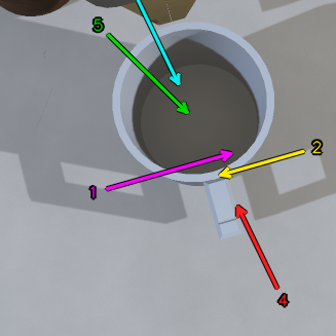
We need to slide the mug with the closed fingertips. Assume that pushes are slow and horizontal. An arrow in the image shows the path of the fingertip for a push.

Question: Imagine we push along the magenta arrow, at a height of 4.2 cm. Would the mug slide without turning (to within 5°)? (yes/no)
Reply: no
